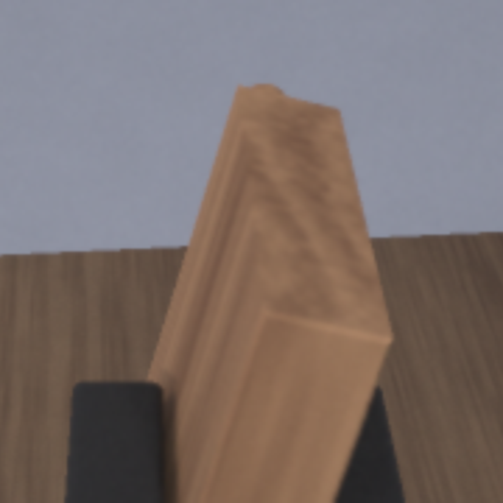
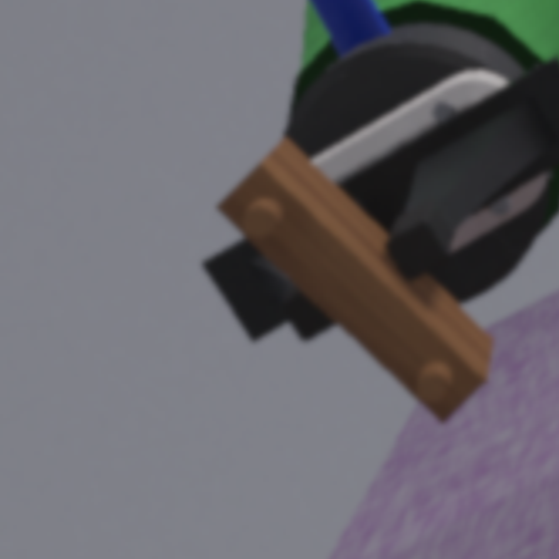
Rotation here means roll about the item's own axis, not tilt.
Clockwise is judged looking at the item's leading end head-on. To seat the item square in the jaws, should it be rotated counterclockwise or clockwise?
clockwise

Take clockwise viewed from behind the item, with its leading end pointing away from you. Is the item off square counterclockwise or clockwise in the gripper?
clockwise

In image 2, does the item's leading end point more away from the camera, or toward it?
toward

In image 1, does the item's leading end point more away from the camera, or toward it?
away
